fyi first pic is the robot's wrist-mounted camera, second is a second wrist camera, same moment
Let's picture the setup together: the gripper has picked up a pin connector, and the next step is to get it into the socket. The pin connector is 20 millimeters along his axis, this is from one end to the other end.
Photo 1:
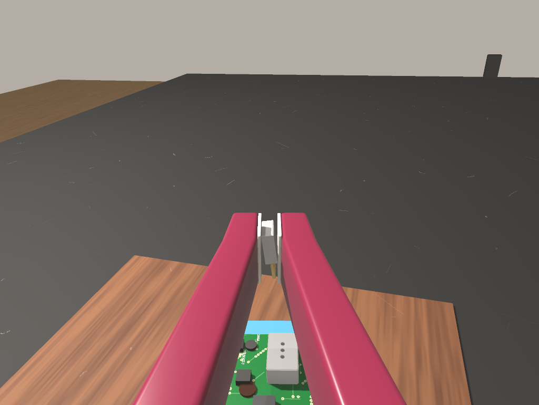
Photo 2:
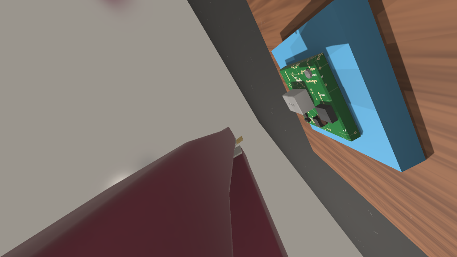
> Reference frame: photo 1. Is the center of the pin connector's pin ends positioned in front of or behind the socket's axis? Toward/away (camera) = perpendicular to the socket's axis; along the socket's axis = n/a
Behind
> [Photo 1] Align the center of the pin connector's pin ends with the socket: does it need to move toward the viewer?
Yes
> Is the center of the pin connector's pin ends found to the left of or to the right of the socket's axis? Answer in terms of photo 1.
Left
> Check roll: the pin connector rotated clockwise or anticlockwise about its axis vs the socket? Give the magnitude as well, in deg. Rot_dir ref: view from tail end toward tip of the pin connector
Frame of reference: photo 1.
2.7° anticlockwise
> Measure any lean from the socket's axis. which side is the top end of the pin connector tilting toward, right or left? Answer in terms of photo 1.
left
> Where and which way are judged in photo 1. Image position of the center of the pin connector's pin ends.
(274, 272)
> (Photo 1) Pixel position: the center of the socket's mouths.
(282, 350)
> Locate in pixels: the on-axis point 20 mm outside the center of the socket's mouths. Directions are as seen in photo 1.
(281, 315)
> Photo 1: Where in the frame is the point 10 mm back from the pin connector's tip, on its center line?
(270, 250)
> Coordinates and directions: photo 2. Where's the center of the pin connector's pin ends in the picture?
(242, 137)
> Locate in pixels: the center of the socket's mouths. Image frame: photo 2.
(291, 104)
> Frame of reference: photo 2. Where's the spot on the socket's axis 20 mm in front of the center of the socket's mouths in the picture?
(265, 120)
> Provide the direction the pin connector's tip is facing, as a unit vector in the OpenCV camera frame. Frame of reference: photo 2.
[0.79, -0.59, -0.18]
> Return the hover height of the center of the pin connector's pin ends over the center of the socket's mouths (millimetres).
40
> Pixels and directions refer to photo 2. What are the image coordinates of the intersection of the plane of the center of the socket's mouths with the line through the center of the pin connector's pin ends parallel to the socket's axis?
(292, 107)
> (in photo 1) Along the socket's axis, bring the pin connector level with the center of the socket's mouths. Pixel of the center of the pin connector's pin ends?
(277, 347)
